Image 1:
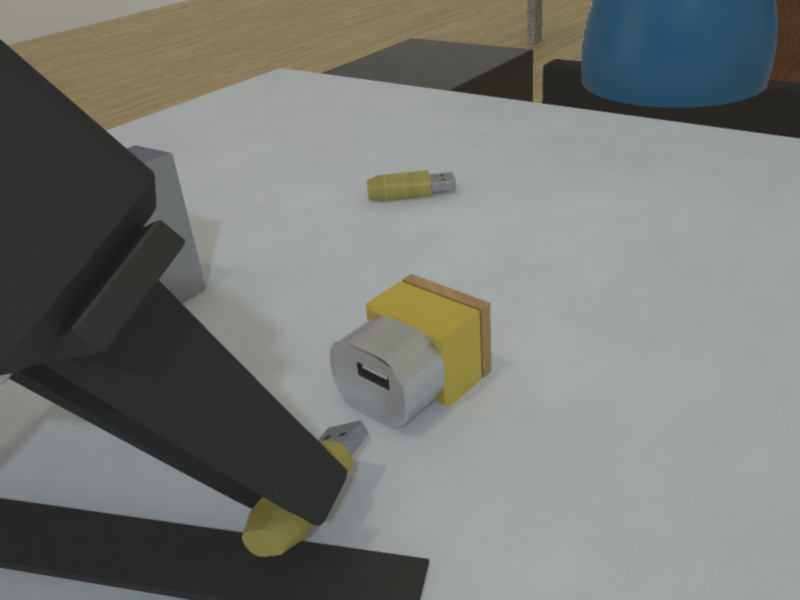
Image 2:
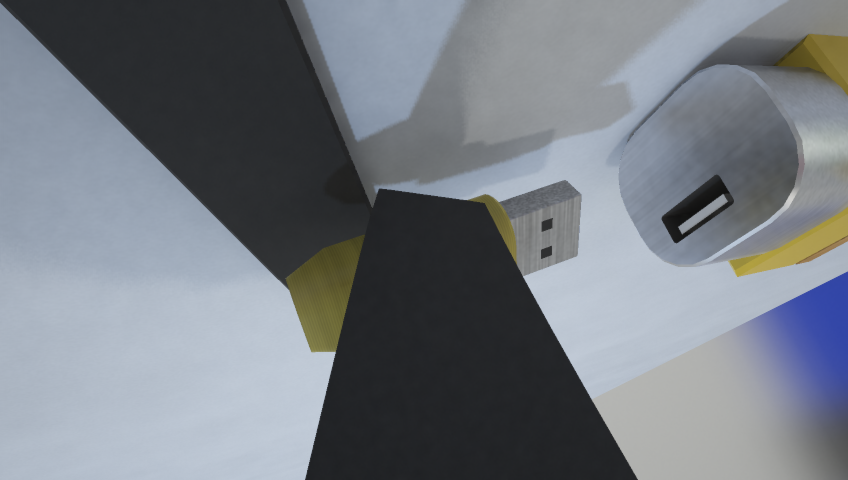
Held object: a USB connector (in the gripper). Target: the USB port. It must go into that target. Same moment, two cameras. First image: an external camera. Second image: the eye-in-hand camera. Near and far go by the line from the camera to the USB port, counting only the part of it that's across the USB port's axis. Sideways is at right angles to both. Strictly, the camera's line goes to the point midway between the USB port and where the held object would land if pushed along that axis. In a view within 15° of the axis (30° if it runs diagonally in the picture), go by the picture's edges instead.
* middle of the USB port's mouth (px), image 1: (372, 375)
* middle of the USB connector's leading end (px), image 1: (348, 430)
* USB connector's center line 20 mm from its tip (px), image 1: (312, 477)
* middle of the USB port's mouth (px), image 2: (695, 210)
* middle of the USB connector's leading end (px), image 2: (572, 218)
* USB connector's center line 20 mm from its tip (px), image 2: (451, 261)
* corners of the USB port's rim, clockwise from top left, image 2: (660, 217), (717, 172), (735, 202), (675, 244)
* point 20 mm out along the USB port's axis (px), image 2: (597, 223)
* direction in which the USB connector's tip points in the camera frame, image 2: [0.92, -0.32, 0.21]
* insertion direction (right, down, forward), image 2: [0.88, -0.11, 0.46]
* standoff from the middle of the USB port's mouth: 17.5 mm
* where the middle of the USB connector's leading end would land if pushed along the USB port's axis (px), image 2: (654, 208)
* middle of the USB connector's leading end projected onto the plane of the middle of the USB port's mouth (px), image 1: (391, 396)

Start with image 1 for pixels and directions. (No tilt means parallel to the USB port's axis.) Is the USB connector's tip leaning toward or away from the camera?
It's leaning away from the camera.

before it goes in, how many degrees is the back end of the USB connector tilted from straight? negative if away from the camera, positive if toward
+15°

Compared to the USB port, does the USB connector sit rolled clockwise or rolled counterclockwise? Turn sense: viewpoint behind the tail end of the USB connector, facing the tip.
counterclockwise

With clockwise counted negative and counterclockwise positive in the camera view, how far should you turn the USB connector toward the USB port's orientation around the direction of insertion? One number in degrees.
-27°

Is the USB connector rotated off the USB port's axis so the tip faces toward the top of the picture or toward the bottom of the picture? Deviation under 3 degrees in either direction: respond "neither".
up

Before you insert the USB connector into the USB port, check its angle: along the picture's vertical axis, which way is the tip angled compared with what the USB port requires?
Up

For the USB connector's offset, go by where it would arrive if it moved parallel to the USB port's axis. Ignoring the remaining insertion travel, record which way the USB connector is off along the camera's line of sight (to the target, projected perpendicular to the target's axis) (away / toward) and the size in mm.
Toward, 1.1 mm

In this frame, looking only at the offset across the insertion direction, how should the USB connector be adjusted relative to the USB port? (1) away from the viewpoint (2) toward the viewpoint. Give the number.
1
